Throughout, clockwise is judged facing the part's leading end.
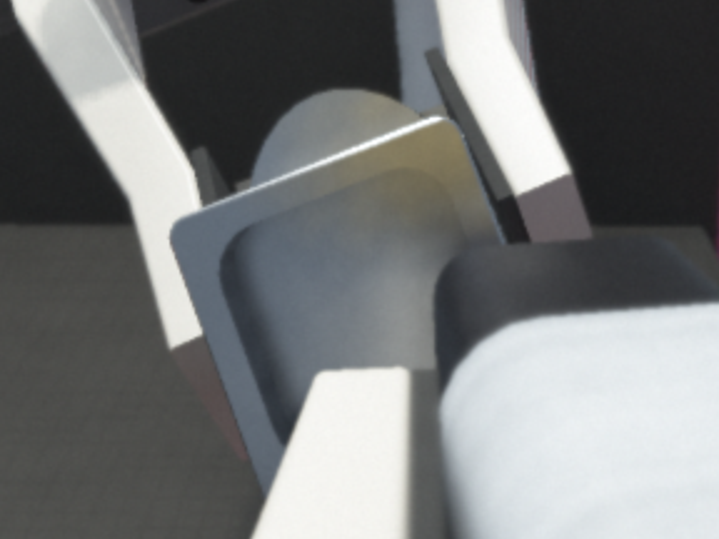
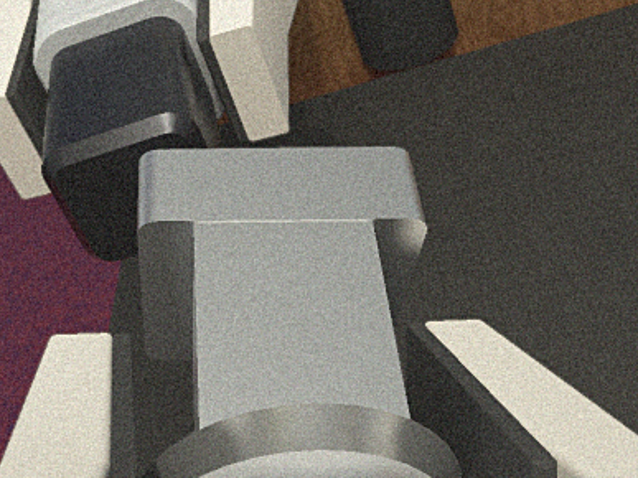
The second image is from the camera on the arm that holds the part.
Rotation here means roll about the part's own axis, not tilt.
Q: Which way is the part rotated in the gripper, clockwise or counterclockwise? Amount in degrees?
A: 2.2° clockwise
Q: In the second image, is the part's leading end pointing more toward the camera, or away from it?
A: Away
